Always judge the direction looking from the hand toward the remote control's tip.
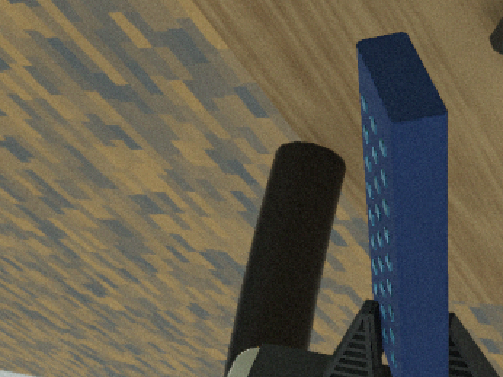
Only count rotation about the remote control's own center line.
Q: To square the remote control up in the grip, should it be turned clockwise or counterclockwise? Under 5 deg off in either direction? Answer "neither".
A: counterclockwise

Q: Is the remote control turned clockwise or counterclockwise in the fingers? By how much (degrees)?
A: 28 deg clockwise
